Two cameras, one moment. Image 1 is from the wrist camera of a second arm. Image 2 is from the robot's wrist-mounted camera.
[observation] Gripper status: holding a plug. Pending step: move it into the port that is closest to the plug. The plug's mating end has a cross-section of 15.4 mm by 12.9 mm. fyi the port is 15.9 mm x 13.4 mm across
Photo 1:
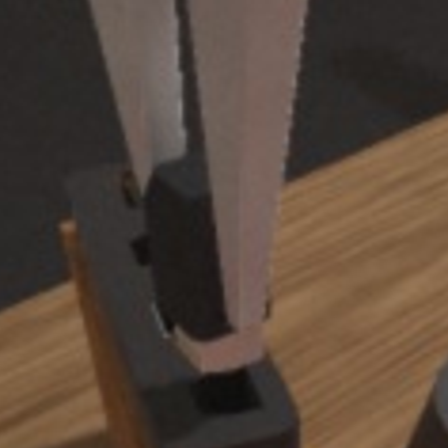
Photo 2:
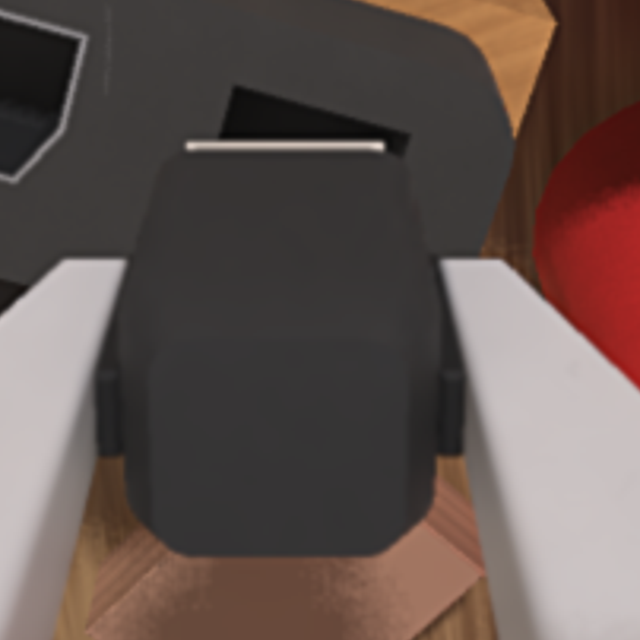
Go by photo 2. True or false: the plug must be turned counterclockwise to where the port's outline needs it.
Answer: False
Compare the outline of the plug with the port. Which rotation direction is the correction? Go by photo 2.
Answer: Clockwise
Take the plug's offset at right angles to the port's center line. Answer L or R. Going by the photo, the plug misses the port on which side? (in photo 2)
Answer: L
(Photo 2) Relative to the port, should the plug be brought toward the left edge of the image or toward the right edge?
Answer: It should be brought toward the right edge.
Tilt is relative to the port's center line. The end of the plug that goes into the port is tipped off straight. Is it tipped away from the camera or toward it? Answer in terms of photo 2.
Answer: away
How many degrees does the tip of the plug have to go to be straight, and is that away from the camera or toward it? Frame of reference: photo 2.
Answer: 2°, toward the camera
